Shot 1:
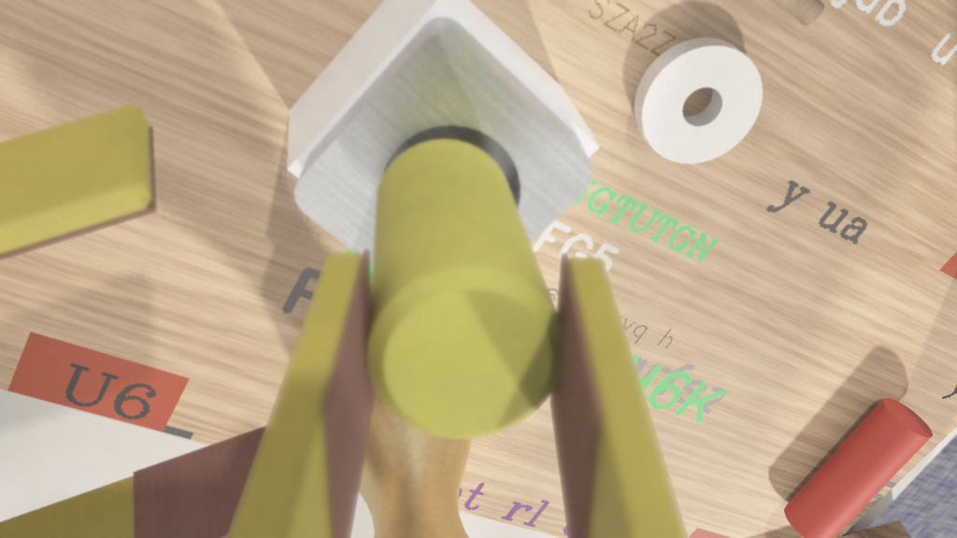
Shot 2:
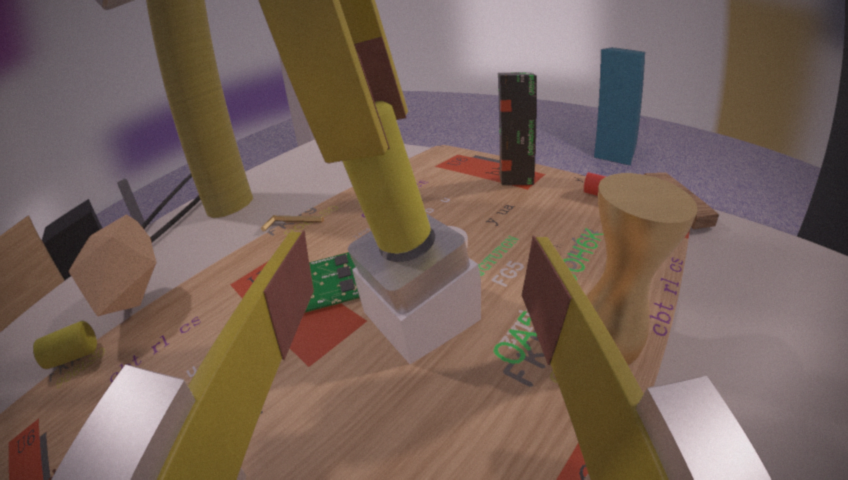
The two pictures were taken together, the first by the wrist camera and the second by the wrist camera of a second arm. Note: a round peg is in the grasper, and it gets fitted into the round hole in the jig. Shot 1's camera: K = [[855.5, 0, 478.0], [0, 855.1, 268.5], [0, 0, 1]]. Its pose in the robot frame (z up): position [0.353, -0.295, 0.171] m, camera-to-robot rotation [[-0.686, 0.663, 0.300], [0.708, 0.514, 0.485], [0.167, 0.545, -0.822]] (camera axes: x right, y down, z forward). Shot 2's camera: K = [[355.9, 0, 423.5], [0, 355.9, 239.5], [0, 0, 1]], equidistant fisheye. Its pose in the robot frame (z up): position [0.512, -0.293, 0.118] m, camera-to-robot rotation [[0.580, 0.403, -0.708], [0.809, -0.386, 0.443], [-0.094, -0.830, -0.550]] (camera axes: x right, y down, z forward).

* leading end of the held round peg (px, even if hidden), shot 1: [443, 200]
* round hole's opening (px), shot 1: [450, 192]
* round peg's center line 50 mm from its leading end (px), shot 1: [463, 331]
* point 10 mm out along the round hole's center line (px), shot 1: [451, 213]
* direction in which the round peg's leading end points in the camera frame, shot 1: [-0.09, -0.41, 0.91]
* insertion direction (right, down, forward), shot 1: [-0.04, -0.45, 0.89]
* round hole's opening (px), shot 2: [406, 241]
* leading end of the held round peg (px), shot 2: [404, 238]
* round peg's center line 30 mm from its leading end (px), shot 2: [382, 178]
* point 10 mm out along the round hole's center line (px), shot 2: [400, 224]
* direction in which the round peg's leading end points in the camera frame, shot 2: [0.26, 0.78, 0.57]
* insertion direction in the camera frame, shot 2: [0.23, 0.75, 0.62]
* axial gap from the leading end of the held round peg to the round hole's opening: 3 mm
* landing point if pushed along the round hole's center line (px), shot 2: [406, 243]
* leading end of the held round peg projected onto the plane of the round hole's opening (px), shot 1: [443, 194]
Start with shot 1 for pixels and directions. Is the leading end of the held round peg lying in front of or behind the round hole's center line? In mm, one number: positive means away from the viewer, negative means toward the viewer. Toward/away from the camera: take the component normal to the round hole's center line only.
0
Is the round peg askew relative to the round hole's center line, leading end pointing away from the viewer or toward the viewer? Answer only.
away
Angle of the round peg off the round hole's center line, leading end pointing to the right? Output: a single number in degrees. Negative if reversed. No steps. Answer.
-2.6
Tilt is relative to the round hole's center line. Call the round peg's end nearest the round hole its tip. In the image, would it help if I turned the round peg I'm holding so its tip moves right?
Yes
